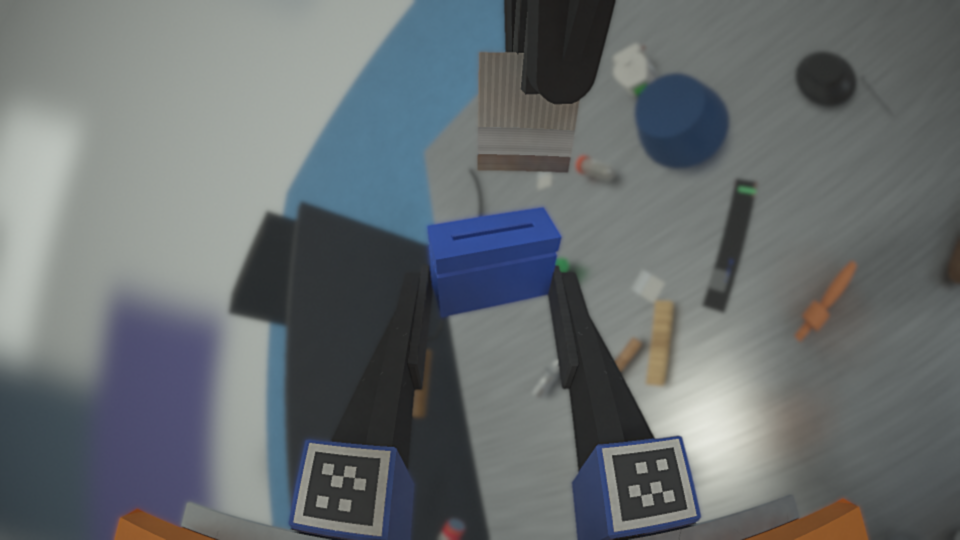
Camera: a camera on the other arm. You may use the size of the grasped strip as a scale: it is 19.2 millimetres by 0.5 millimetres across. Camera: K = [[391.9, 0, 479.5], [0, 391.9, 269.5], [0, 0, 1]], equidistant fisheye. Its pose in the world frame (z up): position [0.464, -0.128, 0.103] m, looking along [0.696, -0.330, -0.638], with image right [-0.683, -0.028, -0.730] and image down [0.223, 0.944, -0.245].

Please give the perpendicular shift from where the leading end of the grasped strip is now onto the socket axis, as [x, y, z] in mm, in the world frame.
[3.4, 0.0, 3.8]
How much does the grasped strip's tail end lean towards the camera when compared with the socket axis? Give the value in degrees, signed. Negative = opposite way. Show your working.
If it were straight, the grasped strip would be seen about 56° from end-on
It's seen about 59° from end-on
Its tail end leans 59 - 56 = 3° further from the camera, so its leading end points nearer to the camera
Final answer: -3
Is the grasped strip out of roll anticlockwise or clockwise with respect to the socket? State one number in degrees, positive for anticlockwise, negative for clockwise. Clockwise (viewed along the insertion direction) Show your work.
Across its leading end, its midline runs from [478, 170] to [566, 172]
Matched to the socket, that would run from [480, 176] to [563, 166]
So it's rolled about 15° clockwise
Final answer: -15
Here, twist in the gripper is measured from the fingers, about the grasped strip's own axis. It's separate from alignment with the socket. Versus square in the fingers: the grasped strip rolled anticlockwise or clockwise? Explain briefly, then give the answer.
Across its leading end, its midline runs from [478, 170] to [566, 172]
Square in the fingers, that would run from [480, 176] to [563, 166]
So it's rolled about 15° clockwise
Final answer: clockwise
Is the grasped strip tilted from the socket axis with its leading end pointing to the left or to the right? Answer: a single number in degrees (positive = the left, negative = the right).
-1
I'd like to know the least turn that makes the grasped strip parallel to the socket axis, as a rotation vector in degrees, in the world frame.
[-2, -1, -3]
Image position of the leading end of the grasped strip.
[523, 171]
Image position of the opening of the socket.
[494, 230]
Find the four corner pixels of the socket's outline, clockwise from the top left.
[452, 235], [532, 222], [534, 225], [453, 239]
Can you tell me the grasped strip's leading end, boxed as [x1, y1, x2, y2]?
[478, 169, 566, 173]
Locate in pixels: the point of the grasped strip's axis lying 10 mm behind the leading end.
[527, 127]
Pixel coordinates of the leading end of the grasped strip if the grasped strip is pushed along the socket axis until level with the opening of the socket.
[515, 231]
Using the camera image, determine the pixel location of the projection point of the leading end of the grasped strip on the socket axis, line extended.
[498, 170]
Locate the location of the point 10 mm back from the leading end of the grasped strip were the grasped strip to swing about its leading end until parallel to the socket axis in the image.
[528, 129]
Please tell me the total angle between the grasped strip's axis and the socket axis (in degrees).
3
